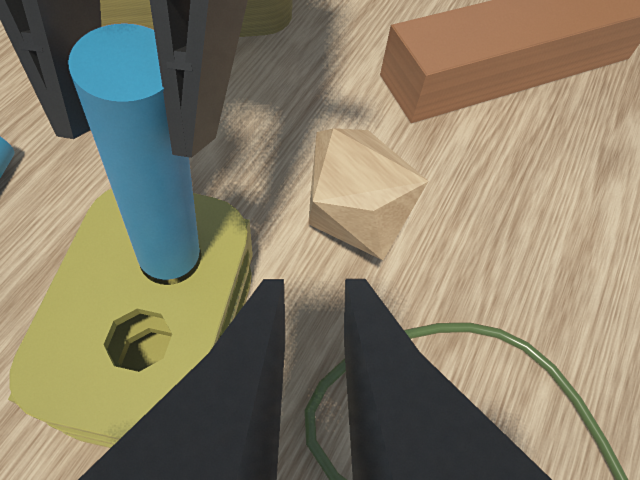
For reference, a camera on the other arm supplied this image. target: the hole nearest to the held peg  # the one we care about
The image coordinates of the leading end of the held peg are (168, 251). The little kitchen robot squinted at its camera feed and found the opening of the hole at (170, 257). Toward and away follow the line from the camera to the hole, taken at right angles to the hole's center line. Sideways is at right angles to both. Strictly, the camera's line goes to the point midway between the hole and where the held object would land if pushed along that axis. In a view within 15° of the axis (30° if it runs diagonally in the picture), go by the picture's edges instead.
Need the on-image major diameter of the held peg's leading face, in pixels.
63

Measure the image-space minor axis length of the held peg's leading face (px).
54

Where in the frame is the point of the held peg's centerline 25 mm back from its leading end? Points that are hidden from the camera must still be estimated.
(158, 210)

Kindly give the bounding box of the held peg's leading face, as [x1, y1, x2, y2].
[136, 224, 199, 279]

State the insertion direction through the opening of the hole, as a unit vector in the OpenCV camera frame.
[-0.07, 0.49, 0.87]

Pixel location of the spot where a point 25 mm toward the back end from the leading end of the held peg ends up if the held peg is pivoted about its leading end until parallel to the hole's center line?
(151, 207)

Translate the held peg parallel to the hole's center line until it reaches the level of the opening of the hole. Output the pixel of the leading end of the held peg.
(170, 257)

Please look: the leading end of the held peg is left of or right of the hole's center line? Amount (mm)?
0 mm

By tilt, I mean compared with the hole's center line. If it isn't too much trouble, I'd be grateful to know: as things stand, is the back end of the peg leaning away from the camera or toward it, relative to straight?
Toward

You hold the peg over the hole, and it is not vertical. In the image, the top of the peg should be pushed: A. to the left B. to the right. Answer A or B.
A
